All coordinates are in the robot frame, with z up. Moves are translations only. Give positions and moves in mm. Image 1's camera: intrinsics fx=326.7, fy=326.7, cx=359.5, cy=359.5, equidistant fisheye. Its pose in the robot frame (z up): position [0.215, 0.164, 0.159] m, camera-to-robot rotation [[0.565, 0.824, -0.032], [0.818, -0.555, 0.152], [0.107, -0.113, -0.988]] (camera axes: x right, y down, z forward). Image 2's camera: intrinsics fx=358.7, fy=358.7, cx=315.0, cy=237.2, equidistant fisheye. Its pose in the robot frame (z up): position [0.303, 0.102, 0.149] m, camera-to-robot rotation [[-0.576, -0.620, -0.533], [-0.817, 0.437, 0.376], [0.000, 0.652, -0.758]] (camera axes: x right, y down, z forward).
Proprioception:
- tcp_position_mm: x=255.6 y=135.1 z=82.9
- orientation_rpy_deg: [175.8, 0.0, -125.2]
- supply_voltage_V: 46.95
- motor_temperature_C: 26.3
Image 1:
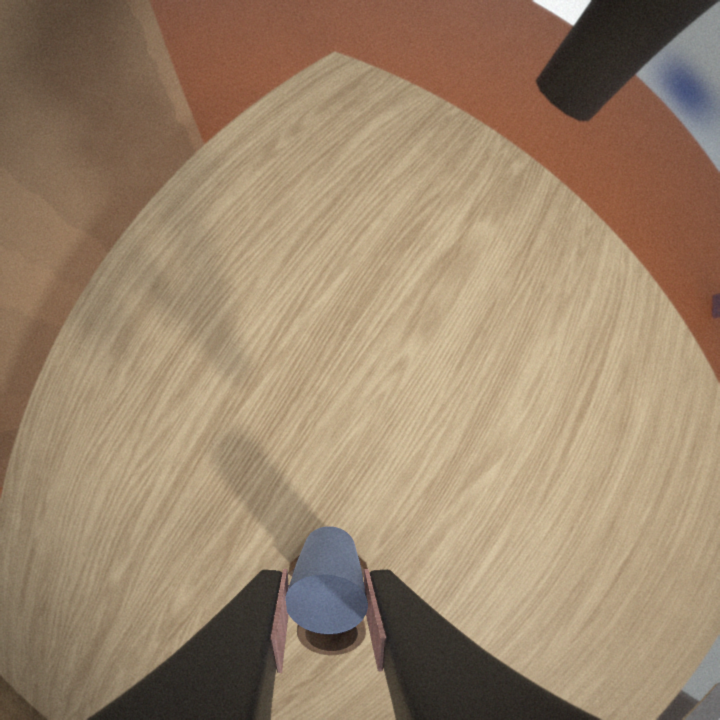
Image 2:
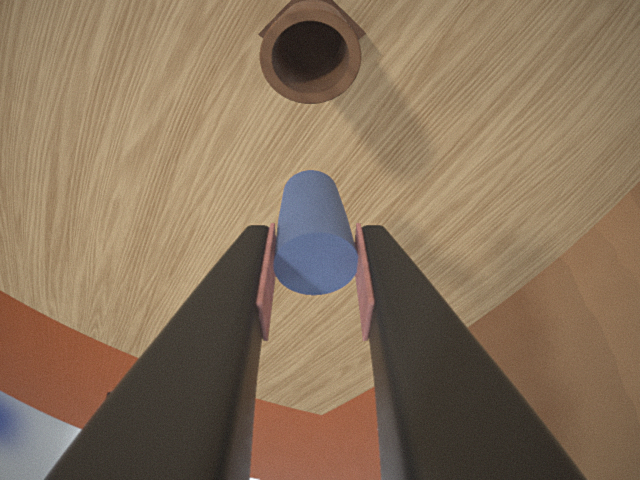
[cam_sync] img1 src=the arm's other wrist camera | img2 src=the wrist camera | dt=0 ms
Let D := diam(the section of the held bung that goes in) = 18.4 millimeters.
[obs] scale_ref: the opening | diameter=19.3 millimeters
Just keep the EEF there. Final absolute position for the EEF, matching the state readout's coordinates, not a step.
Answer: x=255.6 y=135.1 z=82.9
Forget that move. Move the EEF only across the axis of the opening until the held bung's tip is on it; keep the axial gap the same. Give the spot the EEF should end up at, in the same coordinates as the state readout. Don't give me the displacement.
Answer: x=288.0 y=112.0 z=82.9
